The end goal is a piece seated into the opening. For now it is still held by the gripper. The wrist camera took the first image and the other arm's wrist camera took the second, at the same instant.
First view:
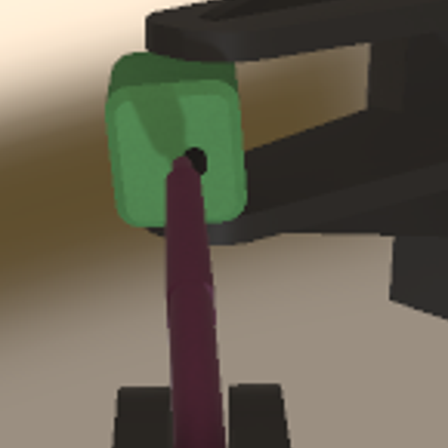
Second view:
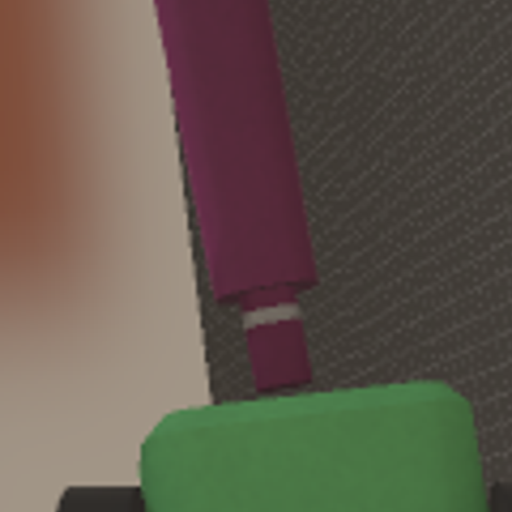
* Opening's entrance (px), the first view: [195, 162]
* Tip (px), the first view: [182, 168]
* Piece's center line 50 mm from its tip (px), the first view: [196, 394]
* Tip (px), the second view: [284, 386]
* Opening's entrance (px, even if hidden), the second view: [291, 409]
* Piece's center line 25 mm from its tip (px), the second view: [219, 44]
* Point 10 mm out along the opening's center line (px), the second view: [272, 265]
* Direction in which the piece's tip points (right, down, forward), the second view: [0.19, 0.94, -0.28]
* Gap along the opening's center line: 1.9 mm
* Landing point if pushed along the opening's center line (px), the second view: [288, 414]
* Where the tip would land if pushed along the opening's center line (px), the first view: [182, 163]

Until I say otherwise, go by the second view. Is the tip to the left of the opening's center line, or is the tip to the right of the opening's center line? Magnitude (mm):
Left, 0.2 mm

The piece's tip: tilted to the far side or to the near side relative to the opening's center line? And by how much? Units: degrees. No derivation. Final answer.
Far side, 2 deg

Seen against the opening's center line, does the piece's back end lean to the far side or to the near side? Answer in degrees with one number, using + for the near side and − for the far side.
2

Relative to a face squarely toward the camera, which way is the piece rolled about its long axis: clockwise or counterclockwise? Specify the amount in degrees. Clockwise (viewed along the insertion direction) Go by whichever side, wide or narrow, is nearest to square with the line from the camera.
Can't tell exactly from this view: probably between 17 deg clockwise and 17 deg counterclockwise. I'd look again from closer, or from another side.

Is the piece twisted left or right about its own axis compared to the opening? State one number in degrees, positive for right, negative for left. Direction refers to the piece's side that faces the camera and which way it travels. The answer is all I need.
-4

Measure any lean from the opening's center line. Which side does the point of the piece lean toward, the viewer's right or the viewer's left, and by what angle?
The viewer's right, 3°

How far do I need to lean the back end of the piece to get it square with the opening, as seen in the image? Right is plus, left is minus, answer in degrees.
3°

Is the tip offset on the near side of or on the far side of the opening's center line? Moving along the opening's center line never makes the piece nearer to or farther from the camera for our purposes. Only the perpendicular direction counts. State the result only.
Far side

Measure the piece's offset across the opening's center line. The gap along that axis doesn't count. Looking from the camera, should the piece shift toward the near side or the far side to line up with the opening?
Near side

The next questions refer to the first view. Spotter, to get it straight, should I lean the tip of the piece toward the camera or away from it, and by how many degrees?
Away from the camera, 3°

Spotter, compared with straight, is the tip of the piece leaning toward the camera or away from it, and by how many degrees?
Toward the camera, 3°
